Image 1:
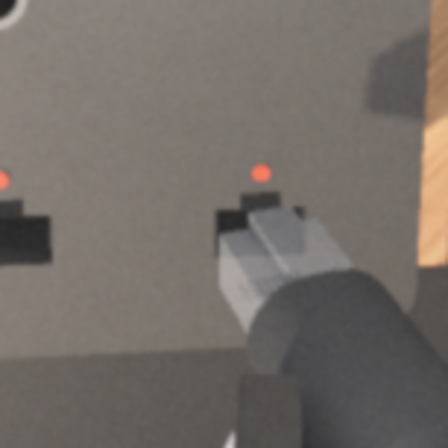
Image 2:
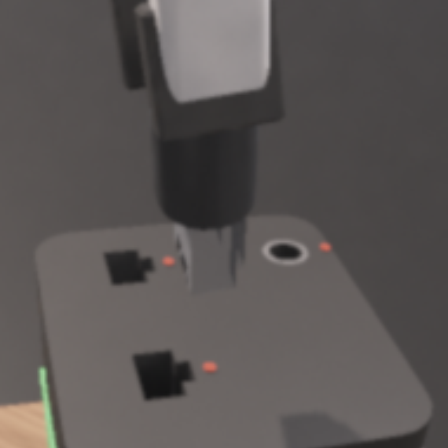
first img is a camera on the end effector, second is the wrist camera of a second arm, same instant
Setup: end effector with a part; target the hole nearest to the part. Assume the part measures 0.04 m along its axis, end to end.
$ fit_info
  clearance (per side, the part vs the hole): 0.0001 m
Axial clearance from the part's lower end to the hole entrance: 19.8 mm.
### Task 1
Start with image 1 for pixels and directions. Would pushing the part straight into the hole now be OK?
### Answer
Not yet. Tilt the part's tail end 14° left and 9° toward the camera, pivoting on its tip. Shift the part 7 mm away from the camera. Then slide it straight in.
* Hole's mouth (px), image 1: (260, 232)
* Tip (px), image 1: (267, 250)
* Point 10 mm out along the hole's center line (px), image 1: (267, 266)
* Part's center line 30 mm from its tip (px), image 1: (378, 413)
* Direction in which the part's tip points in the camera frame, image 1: [-0.40, -0.39, 0.83]
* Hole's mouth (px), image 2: (158, 374)
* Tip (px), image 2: (204, 263)
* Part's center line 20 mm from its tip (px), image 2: (203, 164)
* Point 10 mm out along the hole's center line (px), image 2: (159, 324)
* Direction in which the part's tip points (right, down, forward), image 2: [0.01, 0.61, 0.79]
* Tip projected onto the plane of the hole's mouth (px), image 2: (199, 366)
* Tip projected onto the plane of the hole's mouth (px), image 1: (254, 183)
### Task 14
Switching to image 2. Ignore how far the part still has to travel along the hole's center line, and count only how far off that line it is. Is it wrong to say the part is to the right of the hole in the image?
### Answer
No
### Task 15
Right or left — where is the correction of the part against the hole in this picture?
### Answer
Left
